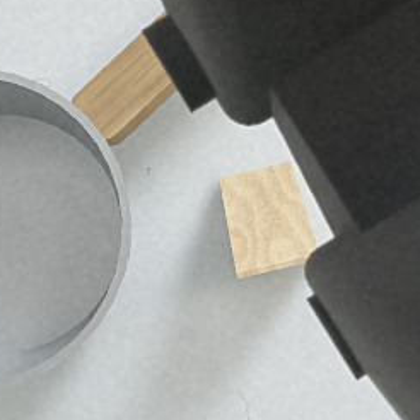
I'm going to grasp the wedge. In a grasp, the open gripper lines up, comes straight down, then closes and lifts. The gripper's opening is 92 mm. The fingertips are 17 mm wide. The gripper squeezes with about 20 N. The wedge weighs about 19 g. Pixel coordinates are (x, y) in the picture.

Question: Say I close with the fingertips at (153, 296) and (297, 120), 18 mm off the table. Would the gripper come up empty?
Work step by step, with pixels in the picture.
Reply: Way in: clear.
The fingers overlap it by 9 mm from their tips.
They meet a corner or a slope.
That's too steep for friction to hold.
Answer: Yes
